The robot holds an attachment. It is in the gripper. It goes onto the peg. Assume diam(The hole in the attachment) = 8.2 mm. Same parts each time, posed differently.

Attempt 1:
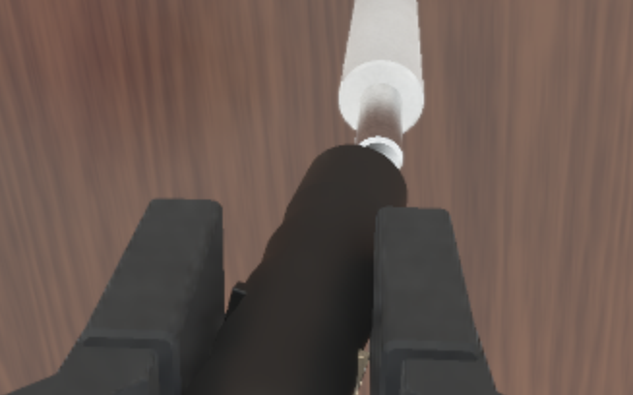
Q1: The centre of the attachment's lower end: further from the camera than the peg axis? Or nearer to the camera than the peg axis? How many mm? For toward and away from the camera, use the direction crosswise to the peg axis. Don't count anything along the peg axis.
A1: 0.6 mm nearer
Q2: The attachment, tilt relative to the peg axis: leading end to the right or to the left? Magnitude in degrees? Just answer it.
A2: 9° right
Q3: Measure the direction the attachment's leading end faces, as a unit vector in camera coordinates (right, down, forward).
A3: [0.21, -0.36, 0.91]

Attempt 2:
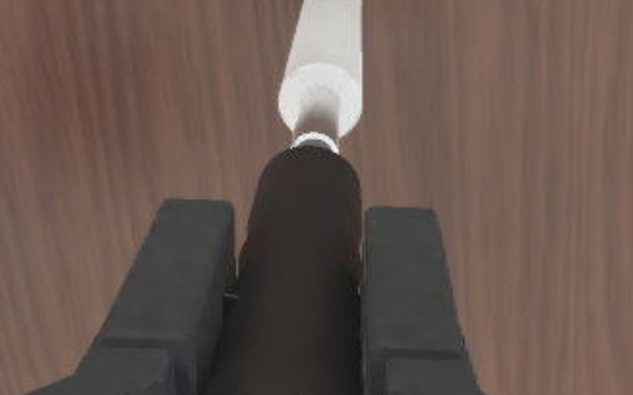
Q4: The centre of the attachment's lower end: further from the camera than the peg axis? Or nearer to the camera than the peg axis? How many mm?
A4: 0.0 mm
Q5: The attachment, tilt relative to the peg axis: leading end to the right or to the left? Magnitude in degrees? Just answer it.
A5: 0°
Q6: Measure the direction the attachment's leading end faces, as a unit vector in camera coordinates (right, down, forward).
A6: [0.02, -0.34, 0.94]

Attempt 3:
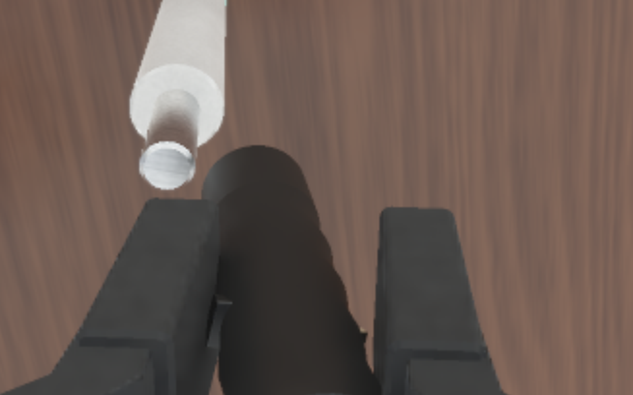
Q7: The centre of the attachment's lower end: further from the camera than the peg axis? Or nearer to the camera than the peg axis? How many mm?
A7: 3.0 mm further
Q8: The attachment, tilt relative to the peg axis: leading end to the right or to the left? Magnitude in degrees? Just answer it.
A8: 4° left
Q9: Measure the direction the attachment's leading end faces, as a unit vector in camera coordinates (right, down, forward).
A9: [-0.21, -0.34, 0.92]

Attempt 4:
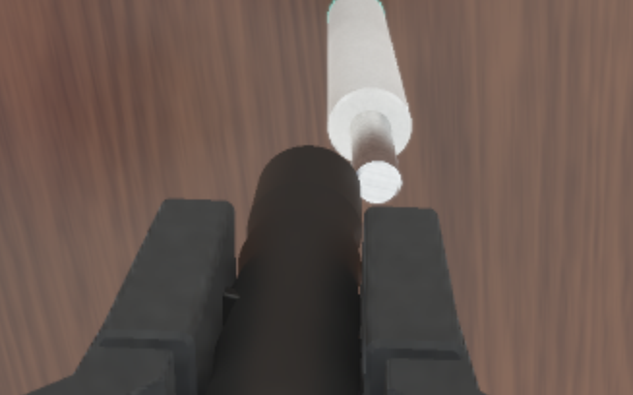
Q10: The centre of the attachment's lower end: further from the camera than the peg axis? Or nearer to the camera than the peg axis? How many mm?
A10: 4.7 mm nearer
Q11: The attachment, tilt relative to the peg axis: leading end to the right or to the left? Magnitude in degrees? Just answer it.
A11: 2° right
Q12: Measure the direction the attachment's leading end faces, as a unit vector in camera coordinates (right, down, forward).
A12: [0.02, -0.34, 0.94]

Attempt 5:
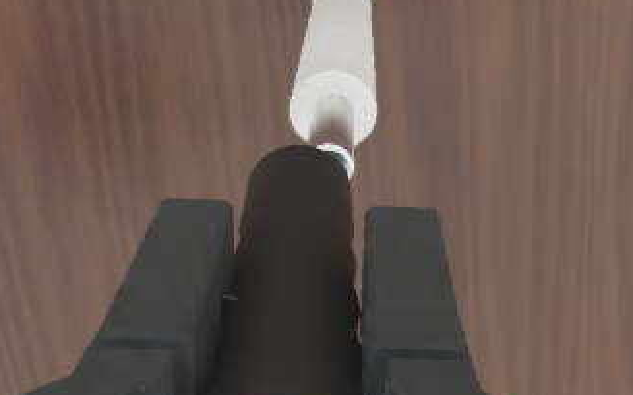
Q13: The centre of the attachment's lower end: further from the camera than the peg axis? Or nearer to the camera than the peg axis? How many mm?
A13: 0.6 mm further
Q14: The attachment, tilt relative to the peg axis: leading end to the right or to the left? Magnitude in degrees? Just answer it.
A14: 2° left
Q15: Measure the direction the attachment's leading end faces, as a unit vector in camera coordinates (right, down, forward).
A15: [-0.02, -0.35, 0.94]

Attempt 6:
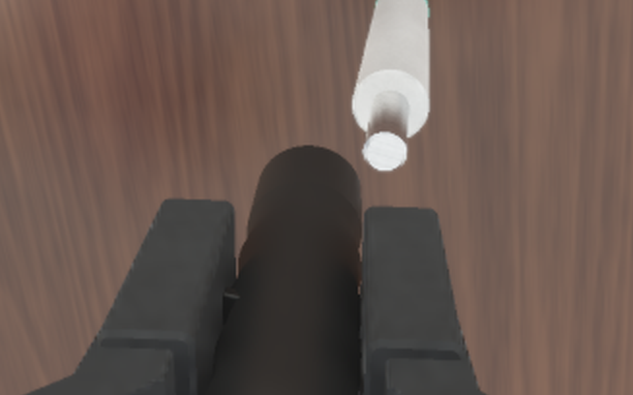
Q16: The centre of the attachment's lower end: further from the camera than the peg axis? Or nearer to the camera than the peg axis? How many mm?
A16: 3.4 mm nearer
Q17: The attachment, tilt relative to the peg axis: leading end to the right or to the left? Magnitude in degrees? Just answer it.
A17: 5° left
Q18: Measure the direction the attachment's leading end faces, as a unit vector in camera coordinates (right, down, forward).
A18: [0.02, -0.34, 0.94]

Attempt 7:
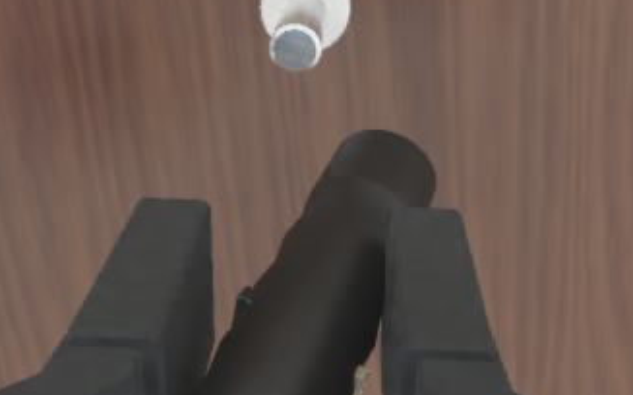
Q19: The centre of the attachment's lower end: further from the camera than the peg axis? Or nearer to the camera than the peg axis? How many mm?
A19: 13.4 mm further
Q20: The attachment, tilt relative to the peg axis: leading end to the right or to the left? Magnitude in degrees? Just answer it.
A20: 18° right
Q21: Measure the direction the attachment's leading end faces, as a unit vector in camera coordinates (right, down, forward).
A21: [0.33, -0.49, 0.81]

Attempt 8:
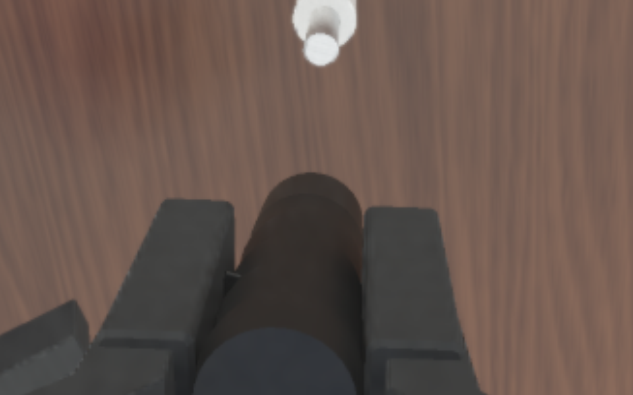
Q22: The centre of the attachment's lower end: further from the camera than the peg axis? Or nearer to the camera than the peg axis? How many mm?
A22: 3.3 mm further
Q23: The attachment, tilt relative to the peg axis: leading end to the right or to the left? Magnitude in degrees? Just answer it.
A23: 2° right
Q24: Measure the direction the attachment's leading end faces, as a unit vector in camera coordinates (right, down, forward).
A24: [0.02, -0.14, 0.99]
